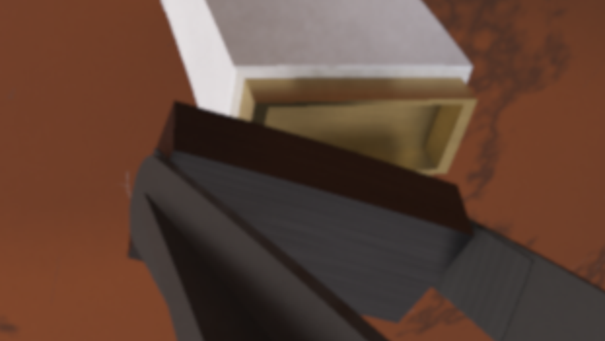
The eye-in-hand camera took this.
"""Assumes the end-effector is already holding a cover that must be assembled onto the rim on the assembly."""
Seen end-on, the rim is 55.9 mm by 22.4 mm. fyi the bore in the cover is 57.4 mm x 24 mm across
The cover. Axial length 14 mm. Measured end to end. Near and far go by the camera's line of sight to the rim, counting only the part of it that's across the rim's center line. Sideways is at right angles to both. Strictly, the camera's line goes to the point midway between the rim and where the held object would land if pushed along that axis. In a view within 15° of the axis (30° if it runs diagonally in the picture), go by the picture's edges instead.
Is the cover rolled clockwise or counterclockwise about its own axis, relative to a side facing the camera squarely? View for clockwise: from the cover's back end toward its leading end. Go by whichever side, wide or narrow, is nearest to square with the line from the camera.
clockwise
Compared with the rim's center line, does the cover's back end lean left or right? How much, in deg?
left, 9°
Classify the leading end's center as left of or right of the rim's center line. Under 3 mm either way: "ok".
left
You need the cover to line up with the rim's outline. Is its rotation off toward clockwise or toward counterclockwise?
It's off toward clockwise.
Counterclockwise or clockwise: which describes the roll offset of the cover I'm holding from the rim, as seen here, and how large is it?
Clockwise, 12°.
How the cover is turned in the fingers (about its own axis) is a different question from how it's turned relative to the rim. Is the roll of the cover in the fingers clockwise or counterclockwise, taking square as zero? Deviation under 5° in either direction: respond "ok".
ok
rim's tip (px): (361, 140)
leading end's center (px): (297, 194)
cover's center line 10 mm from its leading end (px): (302, 232)
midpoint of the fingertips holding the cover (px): (296, 212)
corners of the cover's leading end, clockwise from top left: (174, 98), (457, 183), (388, 272), (132, 205)
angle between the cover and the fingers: 32°
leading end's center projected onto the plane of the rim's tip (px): (278, 143)
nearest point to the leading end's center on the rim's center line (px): (386, 190)
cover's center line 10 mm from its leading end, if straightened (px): (311, 233)
